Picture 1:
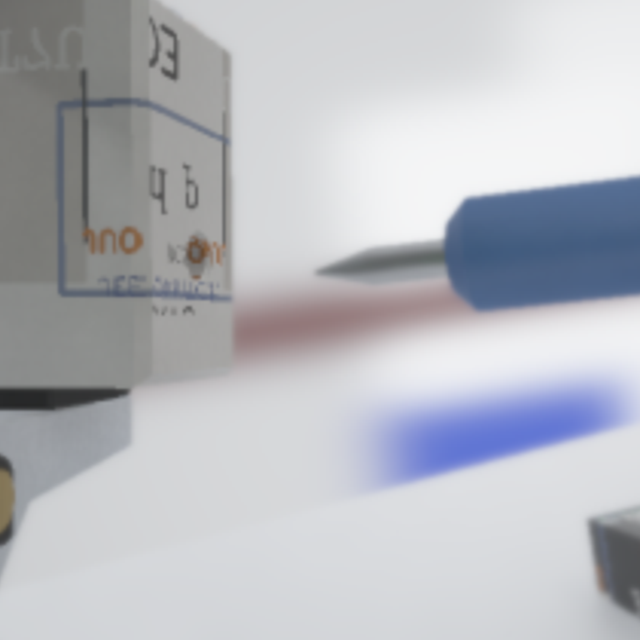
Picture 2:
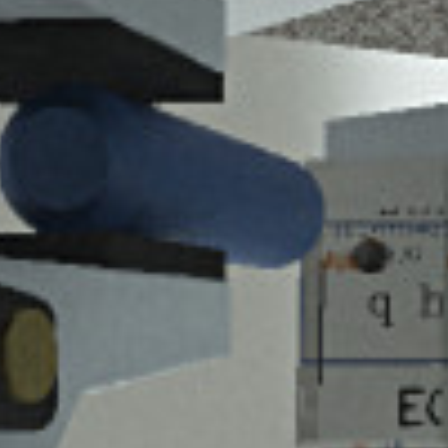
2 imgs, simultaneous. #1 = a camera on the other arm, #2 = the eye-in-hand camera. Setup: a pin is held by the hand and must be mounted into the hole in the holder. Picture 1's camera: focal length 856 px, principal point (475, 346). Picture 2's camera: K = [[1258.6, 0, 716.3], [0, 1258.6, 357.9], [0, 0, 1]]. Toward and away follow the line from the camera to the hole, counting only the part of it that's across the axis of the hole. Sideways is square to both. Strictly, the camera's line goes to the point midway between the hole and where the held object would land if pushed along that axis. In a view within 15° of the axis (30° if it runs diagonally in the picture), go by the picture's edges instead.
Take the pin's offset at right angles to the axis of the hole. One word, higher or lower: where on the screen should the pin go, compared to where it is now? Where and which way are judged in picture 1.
higher
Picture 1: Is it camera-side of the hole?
No.
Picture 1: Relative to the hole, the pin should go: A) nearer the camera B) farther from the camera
A
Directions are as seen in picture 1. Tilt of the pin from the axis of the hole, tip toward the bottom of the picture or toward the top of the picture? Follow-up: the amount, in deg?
Down, 6 degrees
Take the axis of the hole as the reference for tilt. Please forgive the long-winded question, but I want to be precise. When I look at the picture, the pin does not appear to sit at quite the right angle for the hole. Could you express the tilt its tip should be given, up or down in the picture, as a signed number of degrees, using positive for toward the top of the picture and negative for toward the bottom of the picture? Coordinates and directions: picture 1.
+6°
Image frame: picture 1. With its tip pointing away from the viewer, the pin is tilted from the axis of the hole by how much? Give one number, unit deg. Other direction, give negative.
-1
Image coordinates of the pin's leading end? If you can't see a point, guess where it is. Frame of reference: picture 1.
(314, 272)
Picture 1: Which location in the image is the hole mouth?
(199, 258)
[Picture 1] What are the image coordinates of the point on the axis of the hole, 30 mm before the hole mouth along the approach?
(516, 253)
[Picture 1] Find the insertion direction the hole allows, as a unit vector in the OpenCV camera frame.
[-0.99, 0.00, 0.16]
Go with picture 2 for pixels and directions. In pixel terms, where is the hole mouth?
(368, 255)
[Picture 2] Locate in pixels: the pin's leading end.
(323, 225)
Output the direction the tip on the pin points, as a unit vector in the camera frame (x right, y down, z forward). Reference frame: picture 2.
[0.03, -0.02, 1.00]
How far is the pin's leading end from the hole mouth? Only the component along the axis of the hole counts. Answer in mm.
10.7 mm
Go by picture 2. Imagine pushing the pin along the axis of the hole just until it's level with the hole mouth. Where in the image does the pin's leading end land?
(354, 243)
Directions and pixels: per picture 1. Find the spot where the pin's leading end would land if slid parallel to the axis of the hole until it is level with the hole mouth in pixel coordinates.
(208, 274)
